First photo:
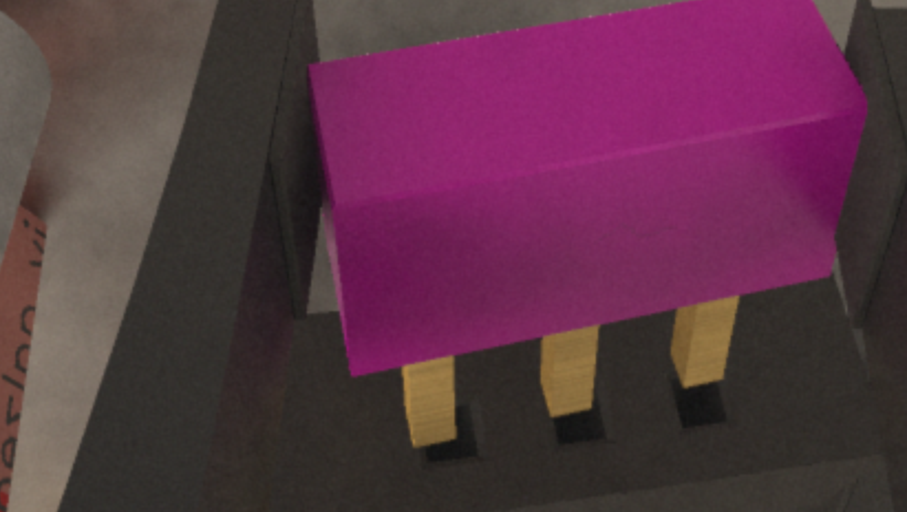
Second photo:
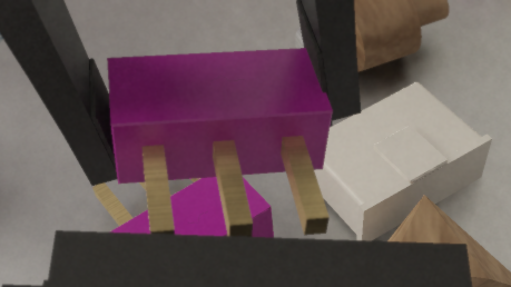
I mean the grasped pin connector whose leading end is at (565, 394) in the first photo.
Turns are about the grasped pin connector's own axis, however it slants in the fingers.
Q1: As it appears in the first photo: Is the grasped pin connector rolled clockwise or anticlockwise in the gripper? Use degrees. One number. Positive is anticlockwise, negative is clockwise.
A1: 15
